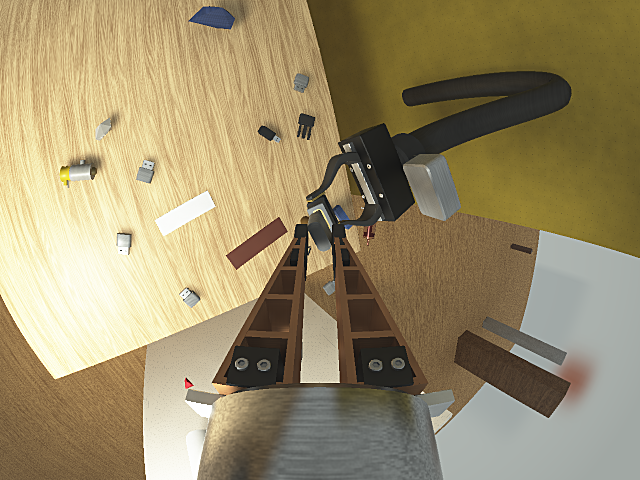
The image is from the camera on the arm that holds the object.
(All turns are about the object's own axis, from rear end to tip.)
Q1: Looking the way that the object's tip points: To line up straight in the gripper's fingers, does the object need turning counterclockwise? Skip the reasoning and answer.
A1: No
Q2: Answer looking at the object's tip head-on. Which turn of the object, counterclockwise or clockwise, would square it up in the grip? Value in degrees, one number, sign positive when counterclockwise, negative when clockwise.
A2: 26
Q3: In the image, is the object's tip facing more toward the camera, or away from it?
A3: Away
